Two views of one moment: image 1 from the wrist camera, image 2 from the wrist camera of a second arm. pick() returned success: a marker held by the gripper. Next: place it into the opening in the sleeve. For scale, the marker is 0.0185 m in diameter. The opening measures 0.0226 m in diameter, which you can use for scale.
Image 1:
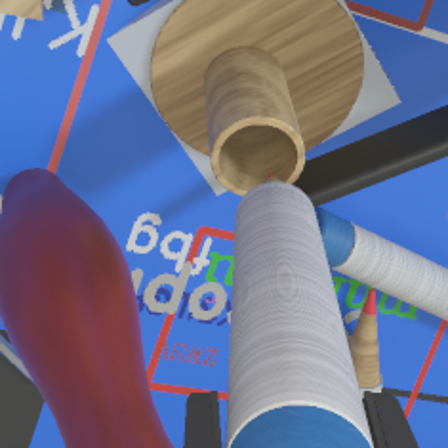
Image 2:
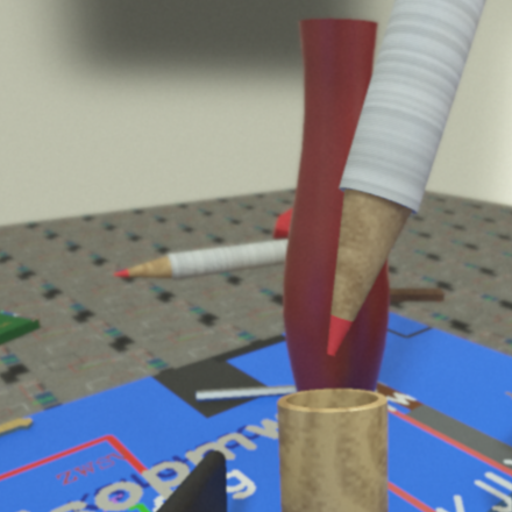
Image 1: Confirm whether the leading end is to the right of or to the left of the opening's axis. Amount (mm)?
2.6 mm right

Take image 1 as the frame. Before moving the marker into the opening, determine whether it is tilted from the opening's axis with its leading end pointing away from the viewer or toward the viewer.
Away

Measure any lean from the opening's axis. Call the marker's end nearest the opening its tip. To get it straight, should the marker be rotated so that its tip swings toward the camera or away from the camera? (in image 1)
Toward the camera

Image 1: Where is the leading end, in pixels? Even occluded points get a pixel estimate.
(271, 177)

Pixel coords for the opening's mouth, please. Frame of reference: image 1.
(258, 159)

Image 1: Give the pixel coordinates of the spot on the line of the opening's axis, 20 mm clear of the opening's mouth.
(265, 199)

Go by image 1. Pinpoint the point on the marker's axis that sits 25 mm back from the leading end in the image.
(274, 205)

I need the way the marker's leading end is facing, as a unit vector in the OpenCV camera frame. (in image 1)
[0.10, -0.14, 0.99]

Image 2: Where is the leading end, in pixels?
(330, 354)

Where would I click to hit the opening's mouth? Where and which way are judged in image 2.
(332, 398)

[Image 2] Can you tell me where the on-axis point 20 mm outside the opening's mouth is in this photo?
(330, 316)

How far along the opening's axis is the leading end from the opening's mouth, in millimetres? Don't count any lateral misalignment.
11.2 mm

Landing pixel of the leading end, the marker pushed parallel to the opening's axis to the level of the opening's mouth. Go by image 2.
(331, 400)

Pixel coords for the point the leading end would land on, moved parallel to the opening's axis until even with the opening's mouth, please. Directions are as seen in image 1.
(266, 155)
